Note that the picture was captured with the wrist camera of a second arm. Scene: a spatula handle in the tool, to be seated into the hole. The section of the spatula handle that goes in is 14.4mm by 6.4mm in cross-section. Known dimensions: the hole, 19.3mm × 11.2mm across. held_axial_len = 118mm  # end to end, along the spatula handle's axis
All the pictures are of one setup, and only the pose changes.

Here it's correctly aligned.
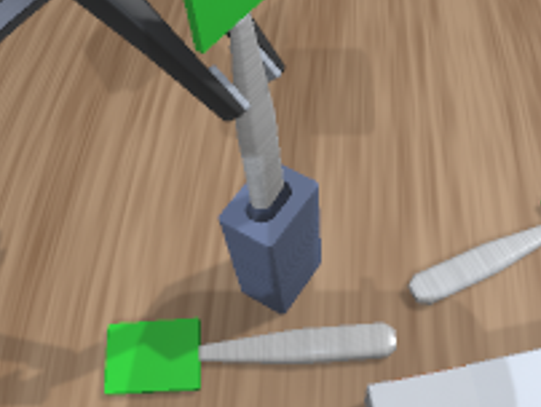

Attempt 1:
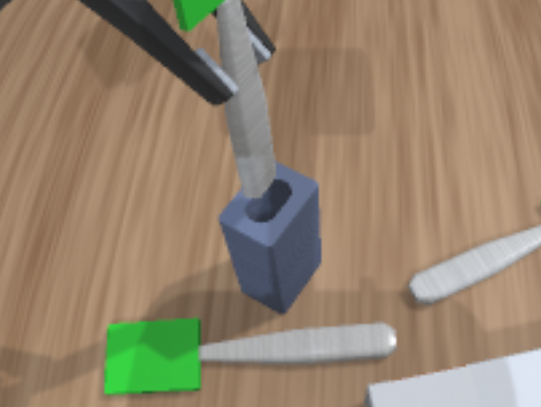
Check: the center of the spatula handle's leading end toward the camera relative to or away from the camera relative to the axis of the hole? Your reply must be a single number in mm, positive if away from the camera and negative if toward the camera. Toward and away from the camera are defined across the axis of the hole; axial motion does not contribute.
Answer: -0.3

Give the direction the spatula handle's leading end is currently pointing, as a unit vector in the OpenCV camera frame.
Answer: [0.00, 0.43, 0.90]

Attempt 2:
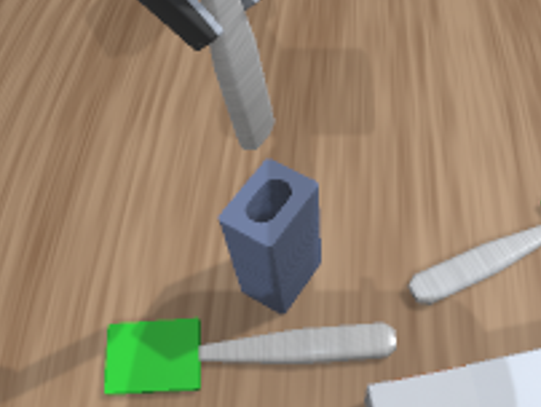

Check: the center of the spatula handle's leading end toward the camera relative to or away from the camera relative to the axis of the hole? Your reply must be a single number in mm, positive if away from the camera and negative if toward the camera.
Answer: +5.7

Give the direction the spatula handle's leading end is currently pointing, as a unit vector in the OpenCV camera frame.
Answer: [0.05, 0.35, 0.94]

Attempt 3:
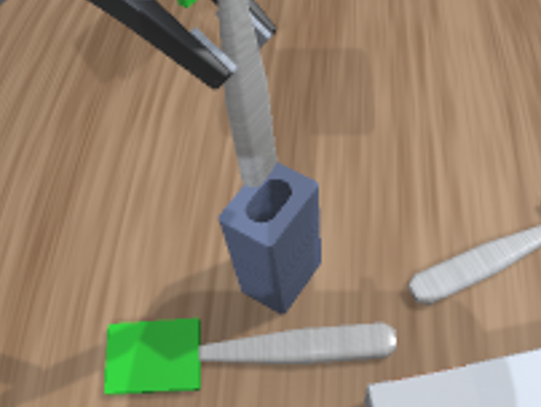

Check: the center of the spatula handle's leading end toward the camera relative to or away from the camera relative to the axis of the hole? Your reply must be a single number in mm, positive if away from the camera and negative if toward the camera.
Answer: -1.2

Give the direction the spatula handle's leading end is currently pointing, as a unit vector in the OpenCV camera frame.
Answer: [-0.01, 0.43, 0.90]

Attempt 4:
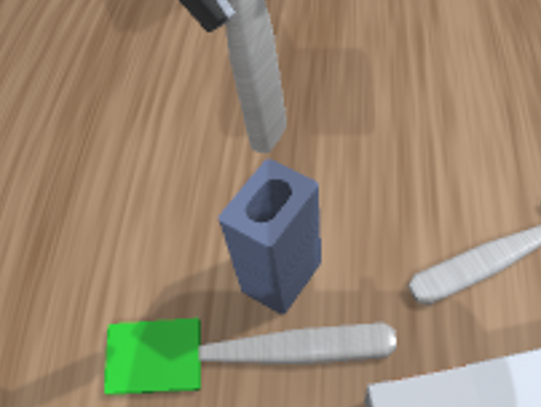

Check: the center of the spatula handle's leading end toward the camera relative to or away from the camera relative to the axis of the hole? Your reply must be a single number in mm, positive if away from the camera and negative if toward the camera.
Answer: -3.0

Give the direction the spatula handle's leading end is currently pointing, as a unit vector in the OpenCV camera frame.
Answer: [0.03, 0.41, 0.91]

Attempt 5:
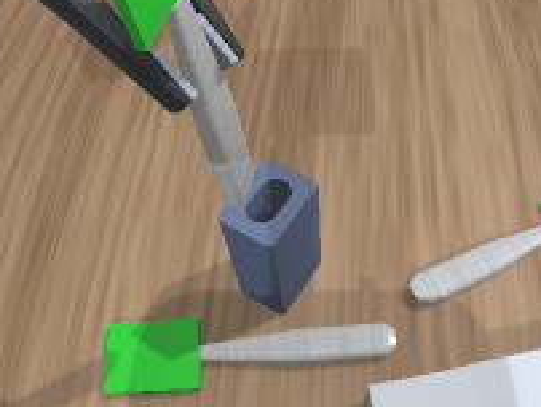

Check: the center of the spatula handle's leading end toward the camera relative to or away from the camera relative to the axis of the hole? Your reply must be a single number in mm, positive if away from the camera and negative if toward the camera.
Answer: -8.7

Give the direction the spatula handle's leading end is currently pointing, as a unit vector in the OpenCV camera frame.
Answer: [0.04, 0.35, 0.94]

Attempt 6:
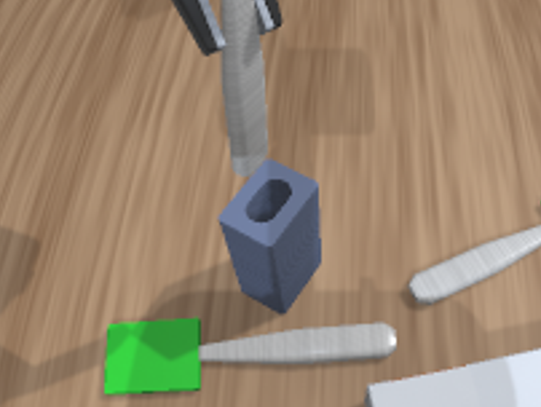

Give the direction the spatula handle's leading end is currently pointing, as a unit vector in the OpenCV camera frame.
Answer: [-0.05, 0.48, 0.88]

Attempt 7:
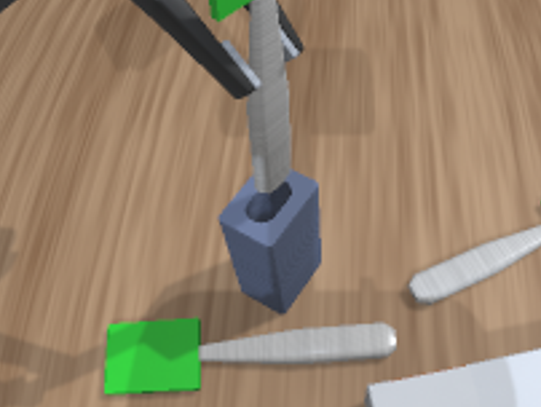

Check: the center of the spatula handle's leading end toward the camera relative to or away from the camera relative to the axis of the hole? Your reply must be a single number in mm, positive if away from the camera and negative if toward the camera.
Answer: +0.8

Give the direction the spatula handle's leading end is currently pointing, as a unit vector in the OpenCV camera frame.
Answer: [-0.05, 0.43, 0.90]
